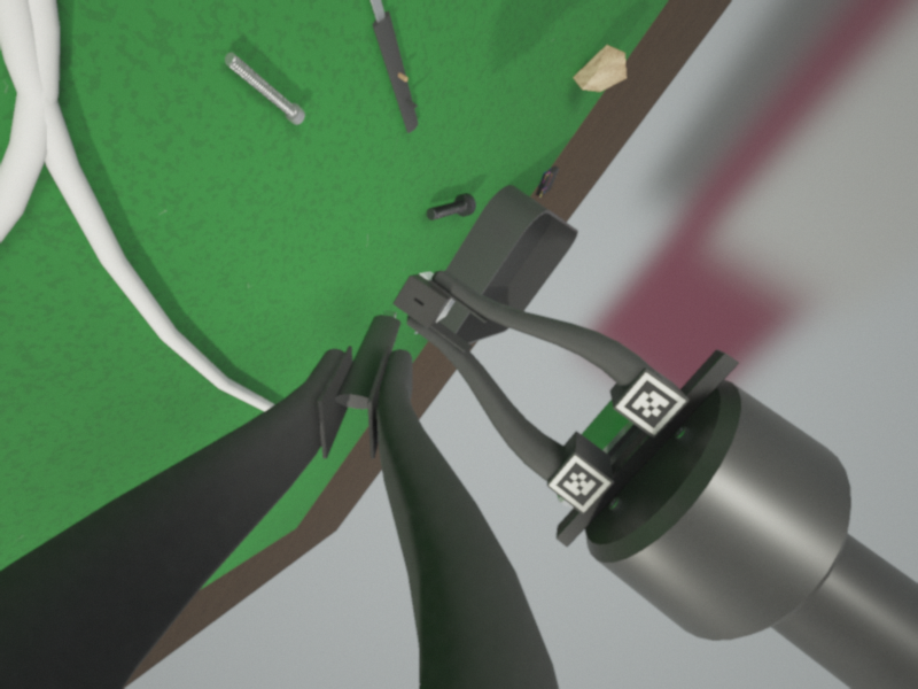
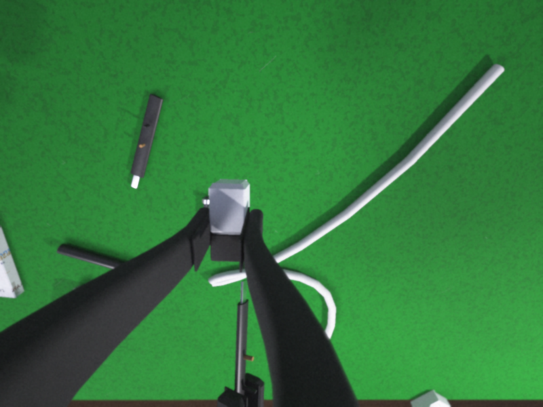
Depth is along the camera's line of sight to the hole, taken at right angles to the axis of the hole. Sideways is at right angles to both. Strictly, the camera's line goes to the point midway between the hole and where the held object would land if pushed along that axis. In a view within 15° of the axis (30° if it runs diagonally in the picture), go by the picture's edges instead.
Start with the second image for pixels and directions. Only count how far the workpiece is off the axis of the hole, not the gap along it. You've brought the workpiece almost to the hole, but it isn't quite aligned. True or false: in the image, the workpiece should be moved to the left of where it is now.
True
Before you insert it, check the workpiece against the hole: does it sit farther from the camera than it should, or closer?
Farther
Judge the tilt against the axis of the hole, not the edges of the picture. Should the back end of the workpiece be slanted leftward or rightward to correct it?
It should be slanted rightward.
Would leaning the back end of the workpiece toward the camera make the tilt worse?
Yes
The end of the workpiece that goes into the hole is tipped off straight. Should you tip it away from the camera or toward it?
toward
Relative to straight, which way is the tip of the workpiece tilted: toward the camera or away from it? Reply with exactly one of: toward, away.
away
